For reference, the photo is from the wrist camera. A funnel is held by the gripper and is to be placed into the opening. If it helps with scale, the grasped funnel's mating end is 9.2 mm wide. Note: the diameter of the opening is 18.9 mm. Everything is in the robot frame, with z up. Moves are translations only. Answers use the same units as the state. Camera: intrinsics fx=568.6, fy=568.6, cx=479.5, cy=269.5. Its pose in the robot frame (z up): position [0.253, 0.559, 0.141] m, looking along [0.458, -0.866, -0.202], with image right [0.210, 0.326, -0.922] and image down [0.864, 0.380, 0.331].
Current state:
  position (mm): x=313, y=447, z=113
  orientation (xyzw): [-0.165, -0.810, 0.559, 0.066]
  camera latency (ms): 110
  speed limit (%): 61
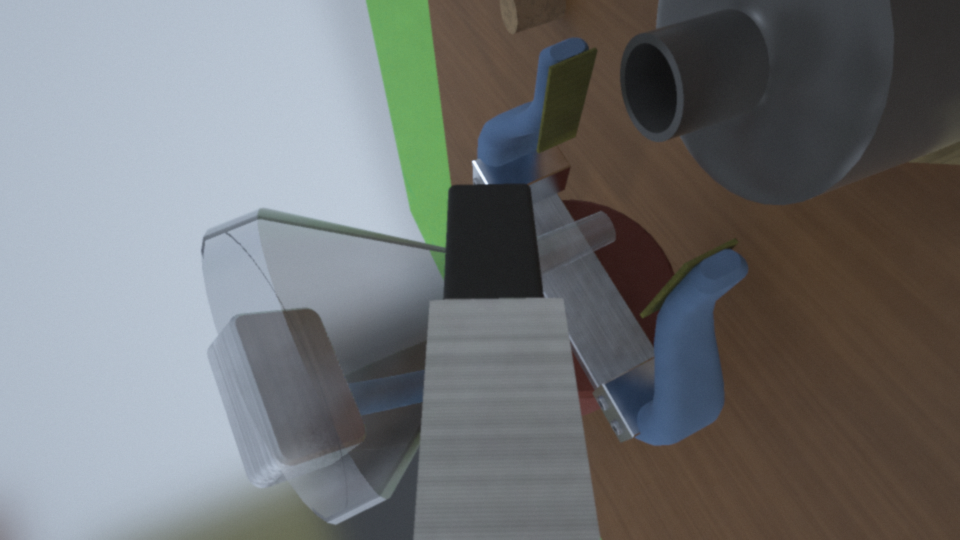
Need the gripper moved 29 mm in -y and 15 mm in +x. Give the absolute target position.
x=328, y=418, z=113
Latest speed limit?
61%
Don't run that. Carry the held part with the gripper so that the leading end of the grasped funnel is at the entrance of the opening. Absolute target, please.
x=287, y=445, z=98
